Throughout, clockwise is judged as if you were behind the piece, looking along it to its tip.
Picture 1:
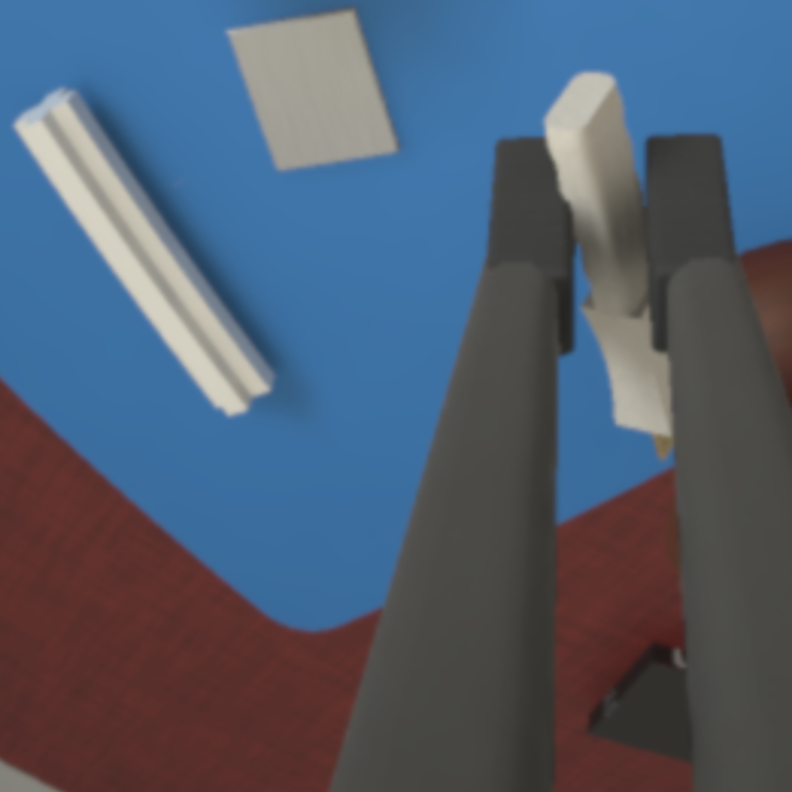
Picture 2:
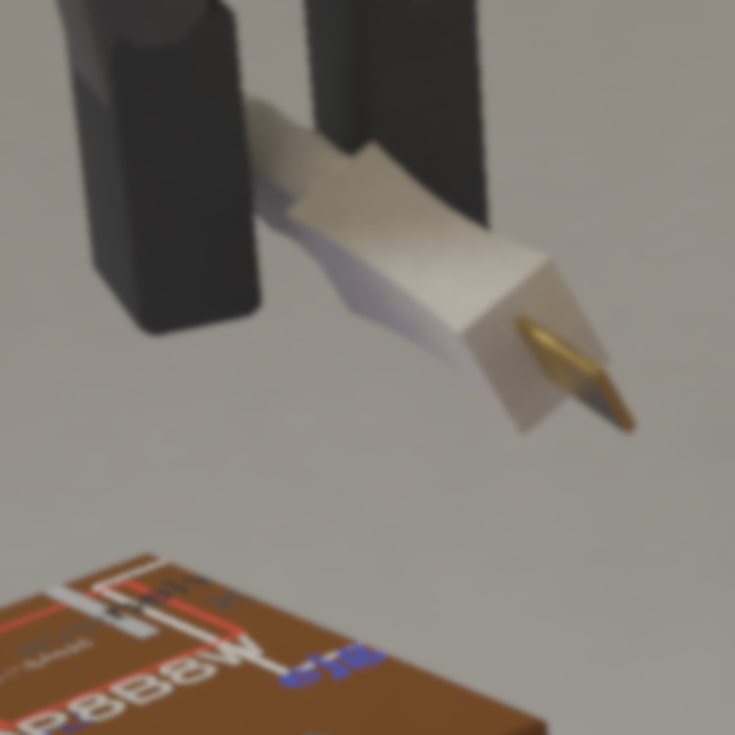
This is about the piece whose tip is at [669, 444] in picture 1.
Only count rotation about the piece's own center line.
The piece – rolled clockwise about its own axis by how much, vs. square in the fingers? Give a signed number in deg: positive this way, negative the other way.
26
